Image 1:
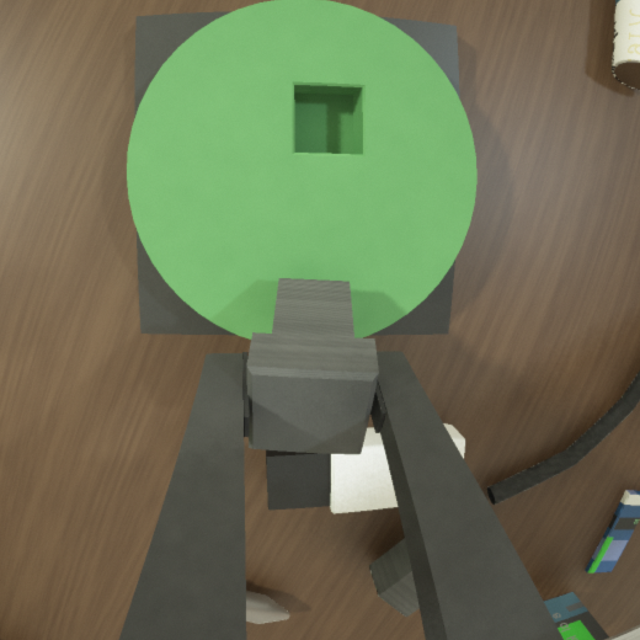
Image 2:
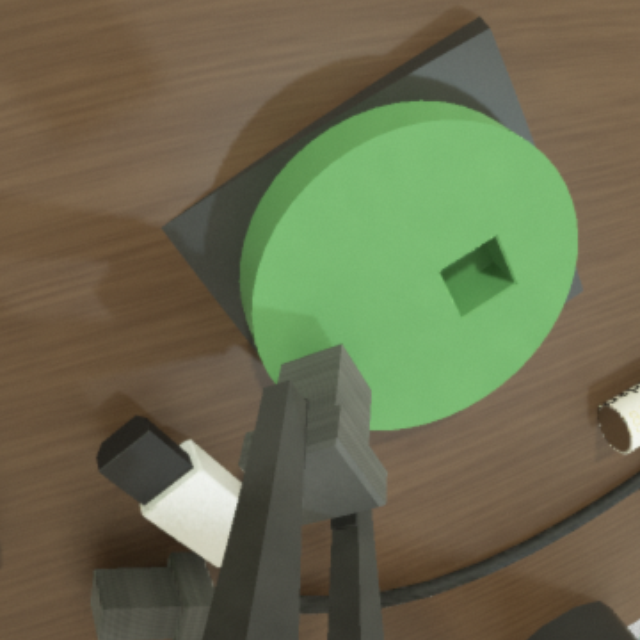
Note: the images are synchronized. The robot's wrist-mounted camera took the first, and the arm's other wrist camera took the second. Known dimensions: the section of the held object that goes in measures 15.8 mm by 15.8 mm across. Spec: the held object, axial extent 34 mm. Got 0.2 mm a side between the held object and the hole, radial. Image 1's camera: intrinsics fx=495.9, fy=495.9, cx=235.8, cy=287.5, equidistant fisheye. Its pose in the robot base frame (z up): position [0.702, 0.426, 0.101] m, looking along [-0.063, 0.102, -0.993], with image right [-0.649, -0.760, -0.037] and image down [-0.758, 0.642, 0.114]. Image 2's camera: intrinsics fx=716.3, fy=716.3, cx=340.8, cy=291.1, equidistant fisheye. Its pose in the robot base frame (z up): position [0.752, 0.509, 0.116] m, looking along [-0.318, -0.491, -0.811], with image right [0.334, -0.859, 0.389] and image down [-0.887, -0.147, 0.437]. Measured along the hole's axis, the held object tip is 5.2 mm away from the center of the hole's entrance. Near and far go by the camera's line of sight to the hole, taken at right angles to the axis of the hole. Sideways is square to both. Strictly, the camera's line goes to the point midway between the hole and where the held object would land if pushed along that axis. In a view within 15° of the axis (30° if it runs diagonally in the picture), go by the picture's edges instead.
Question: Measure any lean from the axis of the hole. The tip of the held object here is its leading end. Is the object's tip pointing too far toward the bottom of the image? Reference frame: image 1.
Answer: No

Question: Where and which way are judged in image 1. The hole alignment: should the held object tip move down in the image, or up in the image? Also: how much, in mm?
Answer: 44 mm up

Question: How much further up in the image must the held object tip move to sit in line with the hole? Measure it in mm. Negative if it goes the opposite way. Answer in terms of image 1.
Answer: 44

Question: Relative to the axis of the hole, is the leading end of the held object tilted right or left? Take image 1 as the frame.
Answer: Right

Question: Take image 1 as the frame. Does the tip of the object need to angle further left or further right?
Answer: Further left
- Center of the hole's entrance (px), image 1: (329, 119)
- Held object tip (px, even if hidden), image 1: (312, 307)
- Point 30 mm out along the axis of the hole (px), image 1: (354, 99)
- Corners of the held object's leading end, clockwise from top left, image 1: (281, 278), (347, 281), (341, 333), (280, 330)
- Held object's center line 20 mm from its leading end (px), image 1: (310, 365)
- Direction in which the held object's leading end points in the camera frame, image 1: [0.14, -0.55, 0.82]
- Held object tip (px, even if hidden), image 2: (327, 376)
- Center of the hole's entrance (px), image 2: (479, 278)
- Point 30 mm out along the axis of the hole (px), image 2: (541, 346)
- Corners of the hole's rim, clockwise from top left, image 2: (439, 272), (496, 237), (515, 284), (462, 318)
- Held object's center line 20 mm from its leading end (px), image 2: (319, 438)
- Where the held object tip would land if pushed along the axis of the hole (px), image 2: (320, 363)
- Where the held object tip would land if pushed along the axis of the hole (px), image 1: (310, 301)
